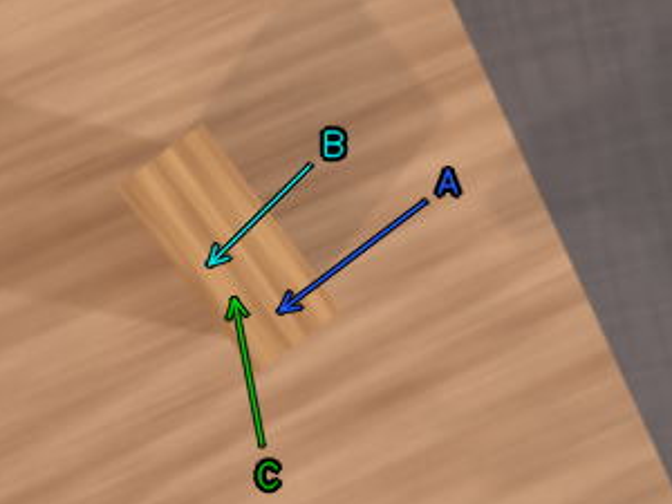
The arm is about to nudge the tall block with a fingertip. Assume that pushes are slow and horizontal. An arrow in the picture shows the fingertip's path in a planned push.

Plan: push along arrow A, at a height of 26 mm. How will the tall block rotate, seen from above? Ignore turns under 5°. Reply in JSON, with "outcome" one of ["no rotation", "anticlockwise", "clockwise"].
{"outcome": "clockwise"}
